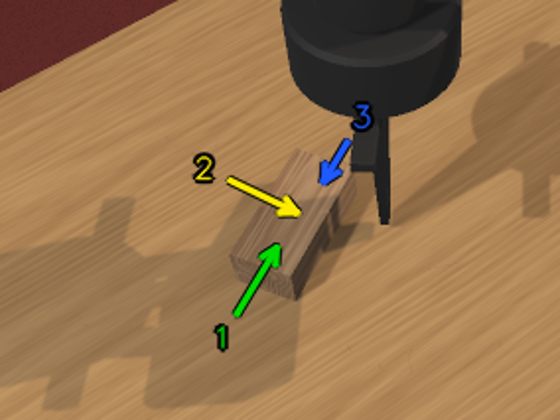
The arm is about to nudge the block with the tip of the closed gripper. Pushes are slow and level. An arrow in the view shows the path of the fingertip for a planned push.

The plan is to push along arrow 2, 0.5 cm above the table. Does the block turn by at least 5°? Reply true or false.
true
